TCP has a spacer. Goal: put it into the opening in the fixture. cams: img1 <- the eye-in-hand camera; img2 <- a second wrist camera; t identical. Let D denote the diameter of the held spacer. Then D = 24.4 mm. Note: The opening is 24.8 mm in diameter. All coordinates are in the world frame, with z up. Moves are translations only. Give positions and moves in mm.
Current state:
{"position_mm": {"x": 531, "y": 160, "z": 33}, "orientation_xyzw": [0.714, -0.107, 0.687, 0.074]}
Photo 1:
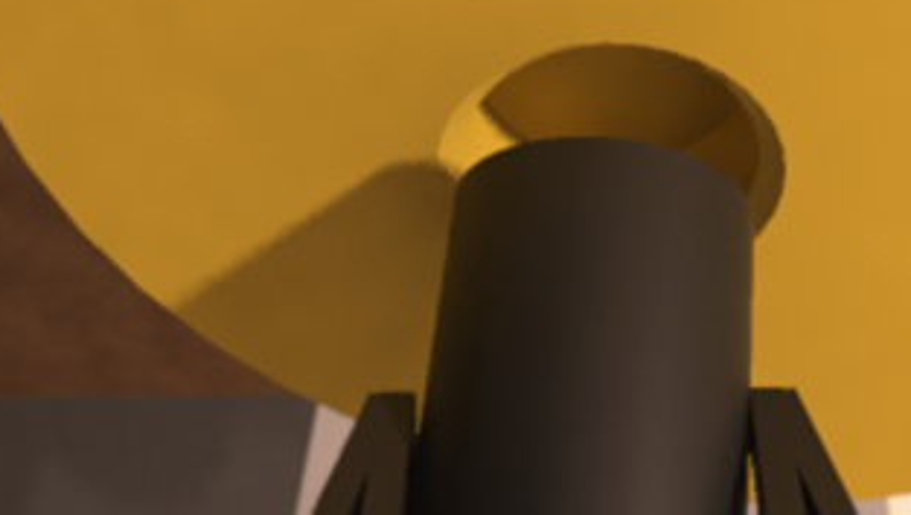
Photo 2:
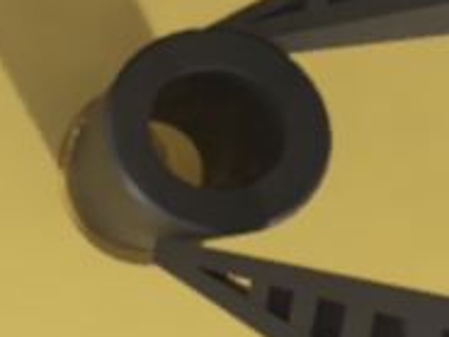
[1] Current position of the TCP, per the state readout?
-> {"x": 531, "y": 160, "z": 33}
